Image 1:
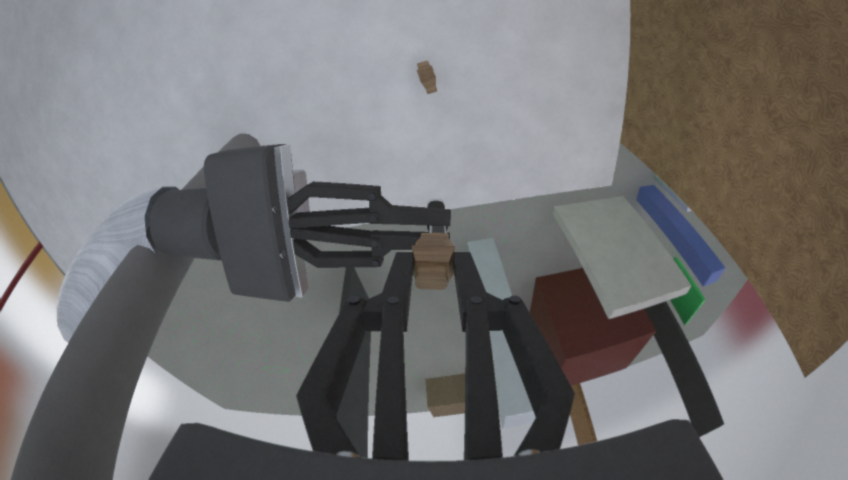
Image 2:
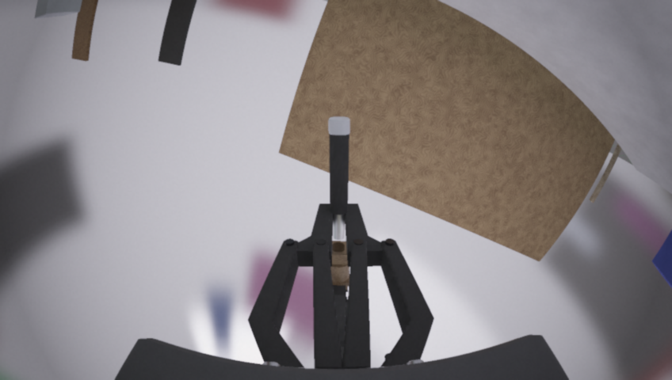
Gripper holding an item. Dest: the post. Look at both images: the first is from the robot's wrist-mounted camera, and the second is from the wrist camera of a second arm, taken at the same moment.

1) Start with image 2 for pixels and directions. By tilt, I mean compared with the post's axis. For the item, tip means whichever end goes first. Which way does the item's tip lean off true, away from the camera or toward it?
Away
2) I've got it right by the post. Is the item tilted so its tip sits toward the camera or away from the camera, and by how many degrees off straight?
Tip away from the camera, 3°
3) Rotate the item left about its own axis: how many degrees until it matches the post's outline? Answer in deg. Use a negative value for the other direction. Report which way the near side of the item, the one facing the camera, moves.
0
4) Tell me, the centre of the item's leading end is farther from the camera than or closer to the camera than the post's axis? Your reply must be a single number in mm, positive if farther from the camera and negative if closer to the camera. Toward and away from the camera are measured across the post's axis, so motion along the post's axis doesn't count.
-2.3
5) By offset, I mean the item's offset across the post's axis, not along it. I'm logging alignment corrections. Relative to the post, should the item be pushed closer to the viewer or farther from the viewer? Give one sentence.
It should be pushed farther from the viewer.
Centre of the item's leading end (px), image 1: [434, 242]
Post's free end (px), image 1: [438, 237]
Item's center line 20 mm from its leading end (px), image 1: [433, 257]
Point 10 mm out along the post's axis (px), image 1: [438, 243]
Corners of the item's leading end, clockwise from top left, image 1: [421, 232], [448, 233], [448, 252], [421, 252]
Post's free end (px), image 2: [338, 235]
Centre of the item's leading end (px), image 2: [338, 247]
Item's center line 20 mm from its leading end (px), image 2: [337, 269]
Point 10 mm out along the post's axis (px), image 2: [338, 246]
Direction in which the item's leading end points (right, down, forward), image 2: [0.02, -0.93, -0.37]
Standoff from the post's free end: 8.5 mm
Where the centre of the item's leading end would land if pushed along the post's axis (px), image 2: [338, 237]
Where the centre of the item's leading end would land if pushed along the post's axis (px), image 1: [434, 237]
